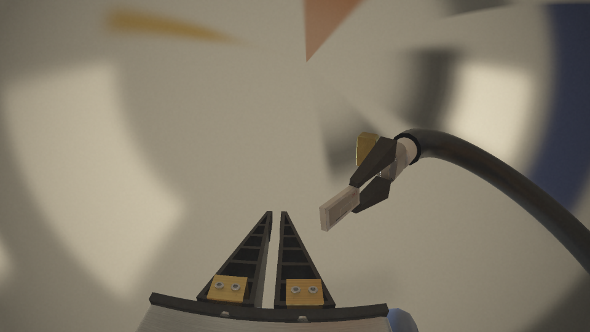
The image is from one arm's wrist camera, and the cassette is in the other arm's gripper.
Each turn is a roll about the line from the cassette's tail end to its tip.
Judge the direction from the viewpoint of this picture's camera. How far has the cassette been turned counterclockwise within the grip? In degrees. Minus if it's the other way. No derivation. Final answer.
9.0
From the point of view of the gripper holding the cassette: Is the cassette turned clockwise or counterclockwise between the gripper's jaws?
Clockwise
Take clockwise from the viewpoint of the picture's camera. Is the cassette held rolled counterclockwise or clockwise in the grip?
Counterclockwise
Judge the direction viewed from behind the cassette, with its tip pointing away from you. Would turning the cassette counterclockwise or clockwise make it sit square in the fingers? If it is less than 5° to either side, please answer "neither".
Counterclockwise
